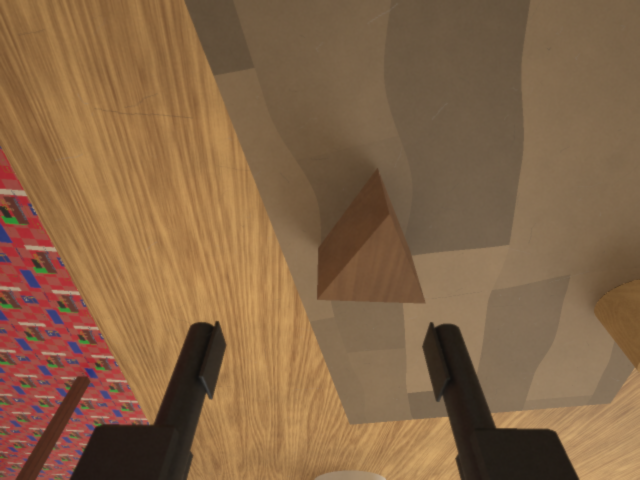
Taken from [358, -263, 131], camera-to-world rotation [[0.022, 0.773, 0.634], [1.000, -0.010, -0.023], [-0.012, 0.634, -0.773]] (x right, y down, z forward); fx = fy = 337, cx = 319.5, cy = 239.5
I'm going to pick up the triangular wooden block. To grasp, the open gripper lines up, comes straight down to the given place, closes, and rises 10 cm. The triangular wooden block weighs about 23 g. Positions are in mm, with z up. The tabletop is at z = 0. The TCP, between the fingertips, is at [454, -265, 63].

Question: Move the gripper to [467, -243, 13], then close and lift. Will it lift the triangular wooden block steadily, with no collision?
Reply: Yes.

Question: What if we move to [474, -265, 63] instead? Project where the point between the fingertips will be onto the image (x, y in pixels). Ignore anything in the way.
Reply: [324, 366]

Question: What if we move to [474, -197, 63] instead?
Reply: [509, 365]

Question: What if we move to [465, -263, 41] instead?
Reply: [330, 303]

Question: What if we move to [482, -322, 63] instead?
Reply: [180, 377]

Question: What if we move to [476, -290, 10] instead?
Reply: [275, 270]

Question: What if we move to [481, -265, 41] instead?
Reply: [325, 328]

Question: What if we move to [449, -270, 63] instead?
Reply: [308, 324]

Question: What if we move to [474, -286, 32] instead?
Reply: [278, 302]
